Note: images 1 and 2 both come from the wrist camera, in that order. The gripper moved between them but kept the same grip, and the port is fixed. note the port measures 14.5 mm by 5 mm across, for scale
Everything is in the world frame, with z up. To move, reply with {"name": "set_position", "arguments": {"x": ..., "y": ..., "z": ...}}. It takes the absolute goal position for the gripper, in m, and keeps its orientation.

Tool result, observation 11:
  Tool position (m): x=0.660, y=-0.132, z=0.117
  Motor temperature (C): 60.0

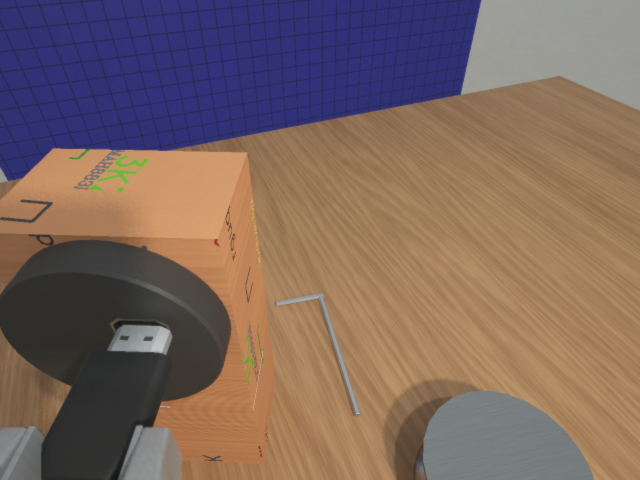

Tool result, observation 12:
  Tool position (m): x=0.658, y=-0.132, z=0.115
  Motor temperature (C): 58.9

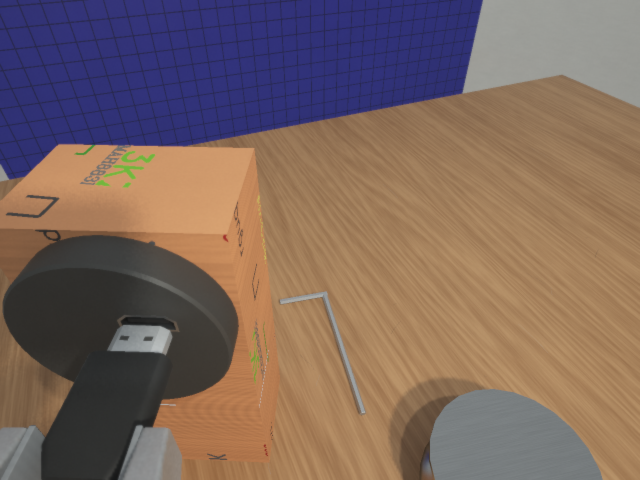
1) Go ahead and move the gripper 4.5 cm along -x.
{"name": "set_position", "arguments": {"x": 0.613, "y": -0.132, "z": 0.115}}

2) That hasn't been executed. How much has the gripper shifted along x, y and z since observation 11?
x=-0.002, y=0.000, z=-0.002

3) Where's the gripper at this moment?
x=0.658, y=-0.132, z=0.115
